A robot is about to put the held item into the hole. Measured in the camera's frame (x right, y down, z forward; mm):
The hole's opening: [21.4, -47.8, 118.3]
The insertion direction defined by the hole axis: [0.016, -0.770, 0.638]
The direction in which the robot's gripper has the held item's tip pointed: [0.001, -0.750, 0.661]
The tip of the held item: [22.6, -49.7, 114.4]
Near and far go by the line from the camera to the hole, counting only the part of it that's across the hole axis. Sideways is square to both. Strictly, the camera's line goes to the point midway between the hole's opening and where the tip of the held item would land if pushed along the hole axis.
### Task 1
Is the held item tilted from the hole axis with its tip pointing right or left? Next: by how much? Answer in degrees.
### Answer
left, 1°

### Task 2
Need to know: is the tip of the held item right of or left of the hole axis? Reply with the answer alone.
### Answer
right

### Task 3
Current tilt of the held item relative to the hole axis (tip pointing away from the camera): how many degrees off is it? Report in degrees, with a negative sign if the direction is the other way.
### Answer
1

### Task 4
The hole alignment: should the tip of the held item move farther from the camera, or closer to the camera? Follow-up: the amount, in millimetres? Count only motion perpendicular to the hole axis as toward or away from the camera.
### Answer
farther, 3.7 mm
